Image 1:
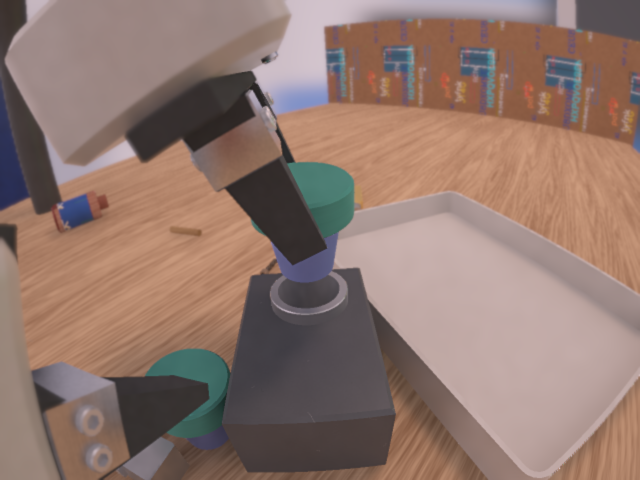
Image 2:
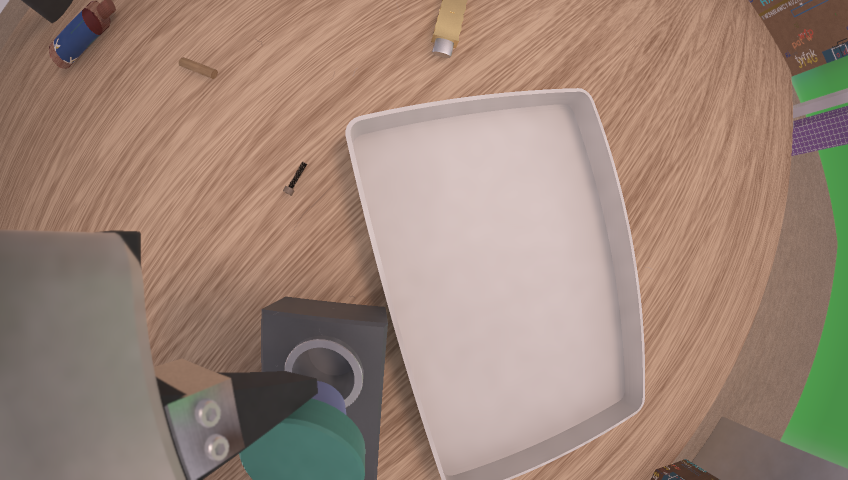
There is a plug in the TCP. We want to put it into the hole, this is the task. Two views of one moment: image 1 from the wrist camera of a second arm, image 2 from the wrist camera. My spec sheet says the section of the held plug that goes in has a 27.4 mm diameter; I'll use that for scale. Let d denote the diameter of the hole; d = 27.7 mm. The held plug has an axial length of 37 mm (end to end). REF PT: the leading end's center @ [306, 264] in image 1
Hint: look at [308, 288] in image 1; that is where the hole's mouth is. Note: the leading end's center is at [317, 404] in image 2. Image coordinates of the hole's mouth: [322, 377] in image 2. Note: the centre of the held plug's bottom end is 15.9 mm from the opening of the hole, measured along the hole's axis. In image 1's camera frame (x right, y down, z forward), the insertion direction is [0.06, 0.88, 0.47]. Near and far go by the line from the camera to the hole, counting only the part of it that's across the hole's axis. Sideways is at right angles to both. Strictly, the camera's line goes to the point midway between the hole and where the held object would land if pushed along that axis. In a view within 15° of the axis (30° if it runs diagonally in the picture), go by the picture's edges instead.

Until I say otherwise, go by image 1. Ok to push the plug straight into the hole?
No. Tilt the plug's tail end 6° away from the viewer, pivoting on its leading end. Move the plug 5.1 mm away from the viewer. Then slide it straight in.
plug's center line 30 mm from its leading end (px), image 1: [301, 199]
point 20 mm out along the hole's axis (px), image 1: [304, 249]
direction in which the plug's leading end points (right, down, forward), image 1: [0.05, 0.83, 0.56]
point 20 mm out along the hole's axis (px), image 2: [314, 397]
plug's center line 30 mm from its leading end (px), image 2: [303, 454]
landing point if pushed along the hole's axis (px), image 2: [323, 388]
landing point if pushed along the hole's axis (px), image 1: [309, 295]
